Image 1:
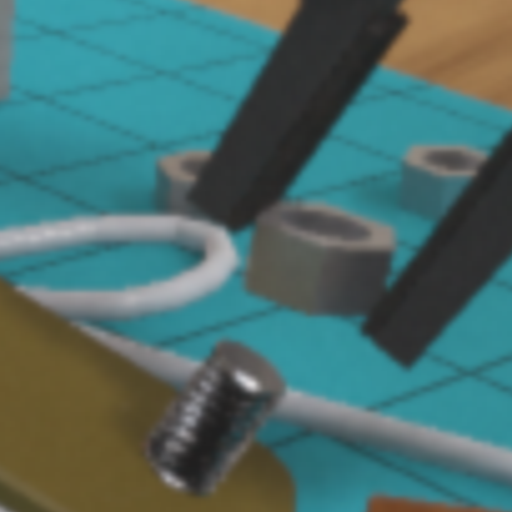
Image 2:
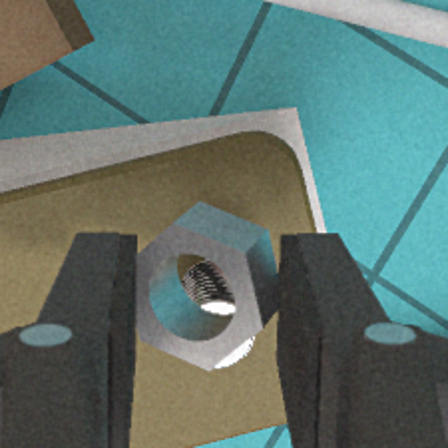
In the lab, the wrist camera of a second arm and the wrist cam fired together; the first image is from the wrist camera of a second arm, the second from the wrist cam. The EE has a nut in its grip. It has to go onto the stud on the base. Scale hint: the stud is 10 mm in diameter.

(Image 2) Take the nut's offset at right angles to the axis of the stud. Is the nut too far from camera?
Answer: No

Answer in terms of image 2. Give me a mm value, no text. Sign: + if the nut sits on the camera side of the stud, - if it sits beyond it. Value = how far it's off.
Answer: 11.6

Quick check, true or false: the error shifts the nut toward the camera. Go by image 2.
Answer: True

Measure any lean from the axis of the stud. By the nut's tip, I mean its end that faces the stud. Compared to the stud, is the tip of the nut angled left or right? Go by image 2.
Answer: Right.
